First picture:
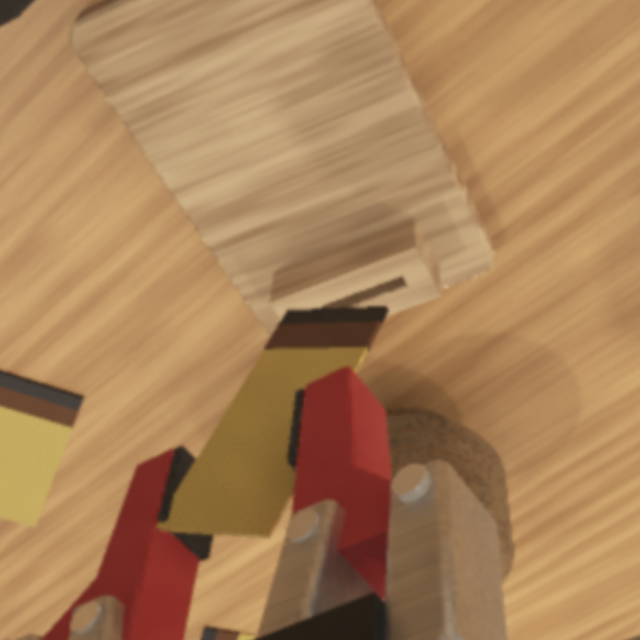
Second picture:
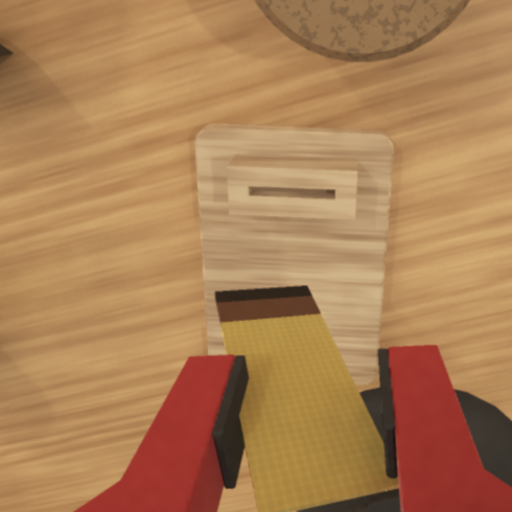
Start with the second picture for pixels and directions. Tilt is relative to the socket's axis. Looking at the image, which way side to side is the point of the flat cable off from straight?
Left
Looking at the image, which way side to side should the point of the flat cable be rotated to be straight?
Right
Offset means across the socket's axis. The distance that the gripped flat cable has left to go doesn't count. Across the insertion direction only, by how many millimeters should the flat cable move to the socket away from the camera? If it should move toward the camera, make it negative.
-14.2 mm
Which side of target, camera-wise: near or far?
Far.
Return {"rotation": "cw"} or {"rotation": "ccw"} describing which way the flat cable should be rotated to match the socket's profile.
{"rotation": "ccw"}
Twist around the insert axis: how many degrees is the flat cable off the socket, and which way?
5.6°, clockwise
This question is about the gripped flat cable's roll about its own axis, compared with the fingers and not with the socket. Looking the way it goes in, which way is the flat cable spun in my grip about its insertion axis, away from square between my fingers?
Clockwise
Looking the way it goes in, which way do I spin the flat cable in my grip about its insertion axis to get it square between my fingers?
Counterclockwise
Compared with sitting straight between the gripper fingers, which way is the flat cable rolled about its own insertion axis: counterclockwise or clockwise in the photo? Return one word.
clockwise
